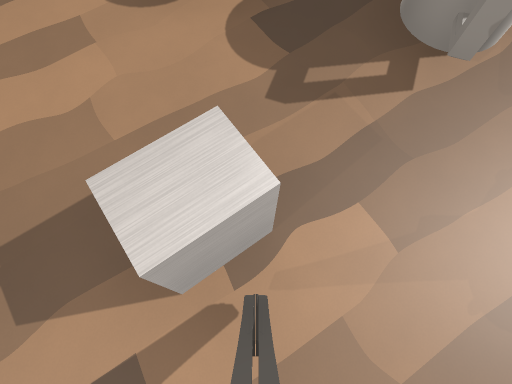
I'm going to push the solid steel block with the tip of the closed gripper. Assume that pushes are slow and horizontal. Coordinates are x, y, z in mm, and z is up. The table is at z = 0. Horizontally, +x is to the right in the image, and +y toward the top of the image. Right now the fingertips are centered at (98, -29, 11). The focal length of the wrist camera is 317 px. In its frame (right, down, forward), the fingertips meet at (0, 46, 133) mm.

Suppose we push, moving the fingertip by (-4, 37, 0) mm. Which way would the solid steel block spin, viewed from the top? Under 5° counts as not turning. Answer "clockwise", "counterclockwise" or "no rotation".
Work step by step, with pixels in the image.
The push goes from (255, 300) to (247, 216).
In the image, it goes mostly up.
The center of mass is at (197, 210). Projected to the push's height, it's at (204, 223).
The push's line passes right of the center of mass.
Pushing up, right of the center of mass, turns it counterclockwise.
Answer: counterclockwise
